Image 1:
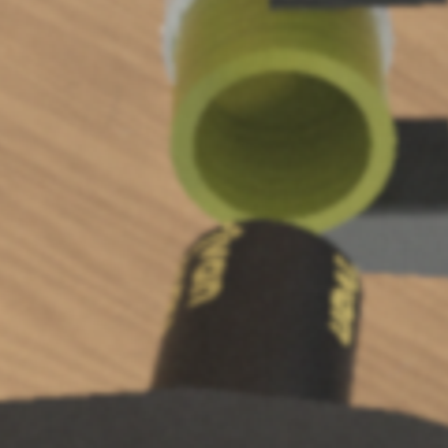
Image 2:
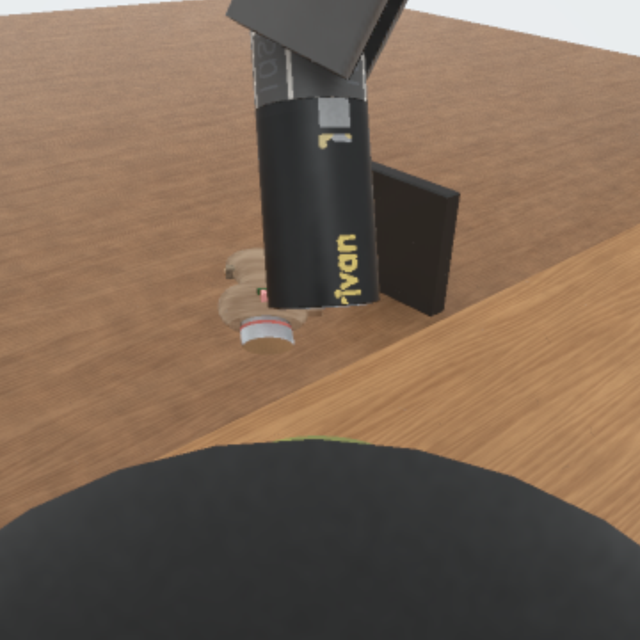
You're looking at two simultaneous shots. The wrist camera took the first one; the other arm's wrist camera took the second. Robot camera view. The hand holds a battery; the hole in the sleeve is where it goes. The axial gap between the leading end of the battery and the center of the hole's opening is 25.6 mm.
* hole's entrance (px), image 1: (282, 146)
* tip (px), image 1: (269, 287)
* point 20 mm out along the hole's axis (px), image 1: (286, 255)
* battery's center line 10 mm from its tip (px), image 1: (256, 359)
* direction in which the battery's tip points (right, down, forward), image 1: [0.16, -0.57, 0.81]
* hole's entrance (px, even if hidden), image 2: (320, 460)
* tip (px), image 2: (323, 305)
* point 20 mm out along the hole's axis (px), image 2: (321, 342)
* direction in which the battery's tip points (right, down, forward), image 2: [0.06, 1.00, 0.01]
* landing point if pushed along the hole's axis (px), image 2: (322, 456)
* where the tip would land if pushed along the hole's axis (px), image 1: (265, 145)
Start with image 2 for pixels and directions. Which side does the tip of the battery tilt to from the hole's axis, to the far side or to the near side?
near side
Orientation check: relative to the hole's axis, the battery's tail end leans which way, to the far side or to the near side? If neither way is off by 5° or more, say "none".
far side
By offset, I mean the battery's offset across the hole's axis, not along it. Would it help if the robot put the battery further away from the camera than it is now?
No
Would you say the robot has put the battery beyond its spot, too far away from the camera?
Yes
